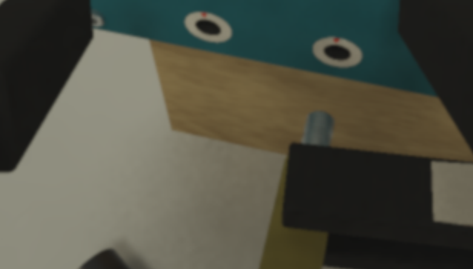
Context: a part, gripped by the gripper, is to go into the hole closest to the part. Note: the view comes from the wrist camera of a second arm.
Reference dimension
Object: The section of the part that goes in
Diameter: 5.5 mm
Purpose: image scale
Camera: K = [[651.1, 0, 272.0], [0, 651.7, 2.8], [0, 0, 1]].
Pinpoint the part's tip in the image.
(321, 116)
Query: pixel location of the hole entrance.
(337, 52)
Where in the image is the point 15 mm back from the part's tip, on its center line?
(307, 186)
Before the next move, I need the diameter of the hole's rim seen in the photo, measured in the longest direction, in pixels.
28
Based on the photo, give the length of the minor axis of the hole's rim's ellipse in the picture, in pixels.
15
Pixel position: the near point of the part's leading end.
(322, 111)
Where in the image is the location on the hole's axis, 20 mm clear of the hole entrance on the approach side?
(319, 138)
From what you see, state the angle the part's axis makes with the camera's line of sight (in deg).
57
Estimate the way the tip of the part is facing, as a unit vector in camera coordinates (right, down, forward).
[0.22, -0.72, 0.66]
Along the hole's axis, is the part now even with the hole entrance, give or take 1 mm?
no
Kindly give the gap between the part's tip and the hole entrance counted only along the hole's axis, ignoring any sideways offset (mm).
15.2
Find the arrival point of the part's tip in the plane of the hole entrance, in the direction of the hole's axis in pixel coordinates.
(334, 52)
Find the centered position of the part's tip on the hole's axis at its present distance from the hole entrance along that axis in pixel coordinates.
(324, 116)
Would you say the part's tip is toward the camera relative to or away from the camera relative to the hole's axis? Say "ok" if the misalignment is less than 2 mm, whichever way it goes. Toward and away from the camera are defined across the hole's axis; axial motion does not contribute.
ok
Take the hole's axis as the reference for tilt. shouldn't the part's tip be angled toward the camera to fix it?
yes
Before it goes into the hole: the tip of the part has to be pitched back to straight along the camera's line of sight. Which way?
Toward the lens
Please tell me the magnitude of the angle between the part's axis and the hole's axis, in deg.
5
